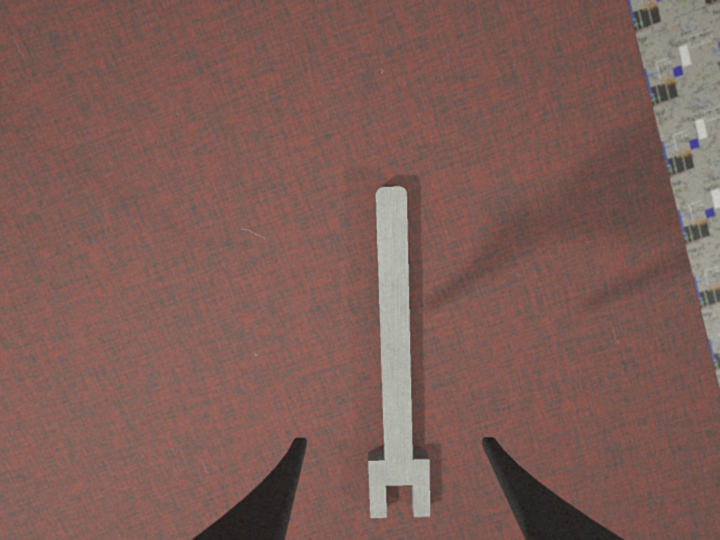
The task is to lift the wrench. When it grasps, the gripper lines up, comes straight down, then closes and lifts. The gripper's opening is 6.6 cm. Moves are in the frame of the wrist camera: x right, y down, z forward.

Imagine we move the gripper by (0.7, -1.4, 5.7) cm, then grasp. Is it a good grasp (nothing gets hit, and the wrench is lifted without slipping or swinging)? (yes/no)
yes
